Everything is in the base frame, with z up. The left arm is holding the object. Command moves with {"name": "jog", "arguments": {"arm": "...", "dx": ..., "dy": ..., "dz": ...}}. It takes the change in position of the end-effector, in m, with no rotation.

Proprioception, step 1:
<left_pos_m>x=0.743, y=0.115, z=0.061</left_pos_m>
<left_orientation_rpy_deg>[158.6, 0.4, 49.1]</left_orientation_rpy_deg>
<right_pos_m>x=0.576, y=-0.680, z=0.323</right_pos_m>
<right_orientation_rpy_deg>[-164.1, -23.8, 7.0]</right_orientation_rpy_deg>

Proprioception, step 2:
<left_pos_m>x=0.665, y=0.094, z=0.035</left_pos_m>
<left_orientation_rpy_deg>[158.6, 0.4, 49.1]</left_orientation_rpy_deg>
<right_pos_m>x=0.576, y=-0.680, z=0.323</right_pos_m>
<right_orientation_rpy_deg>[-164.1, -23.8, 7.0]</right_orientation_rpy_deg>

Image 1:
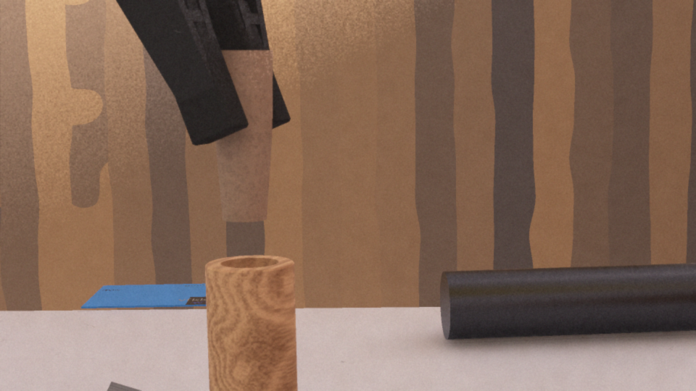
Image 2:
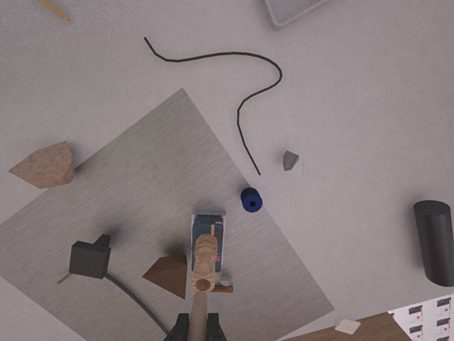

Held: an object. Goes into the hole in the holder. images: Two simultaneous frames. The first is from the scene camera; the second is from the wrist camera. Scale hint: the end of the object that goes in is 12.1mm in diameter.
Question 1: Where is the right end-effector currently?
x=0.576, y=-0.680, z=0.323
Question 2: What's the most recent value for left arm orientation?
[158.6, 0.4, 49.1]
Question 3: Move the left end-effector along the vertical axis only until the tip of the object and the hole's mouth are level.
{"name": "jog", "arguments": {"arm": "left", "dx": 0.000, "dy": 0.000, "dz": -0.010}}
